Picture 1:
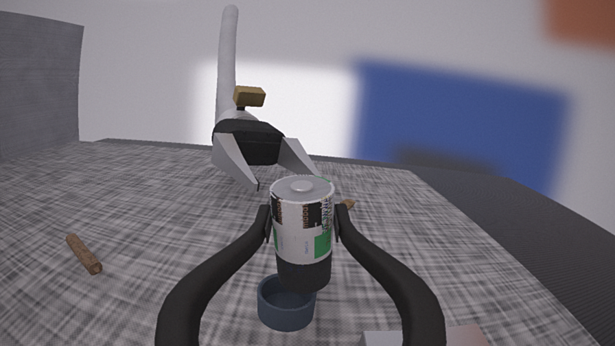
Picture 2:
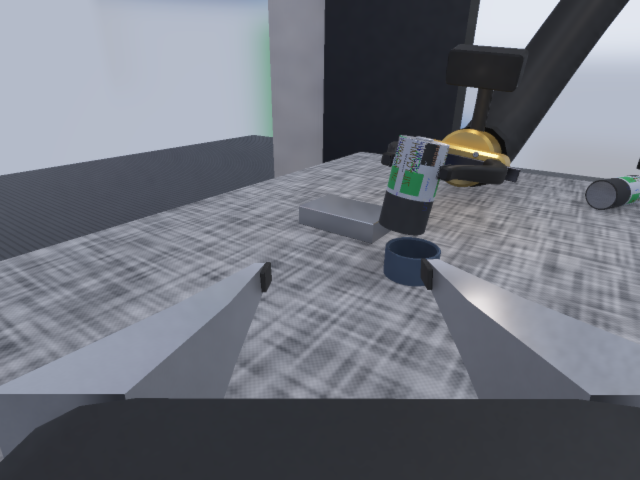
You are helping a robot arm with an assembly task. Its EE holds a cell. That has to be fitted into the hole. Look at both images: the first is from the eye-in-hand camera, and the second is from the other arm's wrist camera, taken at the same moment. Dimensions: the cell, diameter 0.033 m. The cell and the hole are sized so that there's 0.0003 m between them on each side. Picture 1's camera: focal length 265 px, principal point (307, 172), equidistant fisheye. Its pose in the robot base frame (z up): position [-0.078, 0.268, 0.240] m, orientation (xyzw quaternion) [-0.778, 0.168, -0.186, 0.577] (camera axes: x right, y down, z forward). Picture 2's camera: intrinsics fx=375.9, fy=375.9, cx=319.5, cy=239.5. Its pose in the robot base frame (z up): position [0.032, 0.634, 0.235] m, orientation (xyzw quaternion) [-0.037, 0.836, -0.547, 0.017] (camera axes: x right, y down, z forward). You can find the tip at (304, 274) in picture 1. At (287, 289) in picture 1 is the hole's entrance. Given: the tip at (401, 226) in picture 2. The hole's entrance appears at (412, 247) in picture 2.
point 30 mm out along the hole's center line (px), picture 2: (417, 207)
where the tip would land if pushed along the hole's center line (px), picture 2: (399, 244)
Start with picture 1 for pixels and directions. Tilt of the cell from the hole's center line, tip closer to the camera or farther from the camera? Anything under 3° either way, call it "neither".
farther
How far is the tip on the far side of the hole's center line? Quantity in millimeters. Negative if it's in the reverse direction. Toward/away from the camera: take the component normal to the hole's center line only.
0.7
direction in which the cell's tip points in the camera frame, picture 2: [-0.17, 0.92, 0.35]
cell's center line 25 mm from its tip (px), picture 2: (410, 193)
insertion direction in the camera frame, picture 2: [-0.01, 0.92, 0.40]
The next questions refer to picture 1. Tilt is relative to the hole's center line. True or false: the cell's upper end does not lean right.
true
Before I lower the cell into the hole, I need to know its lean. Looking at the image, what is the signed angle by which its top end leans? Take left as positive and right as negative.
6°
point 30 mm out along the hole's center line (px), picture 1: (290, 252)
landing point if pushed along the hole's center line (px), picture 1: (302, 290)
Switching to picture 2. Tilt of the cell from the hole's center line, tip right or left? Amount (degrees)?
8° left
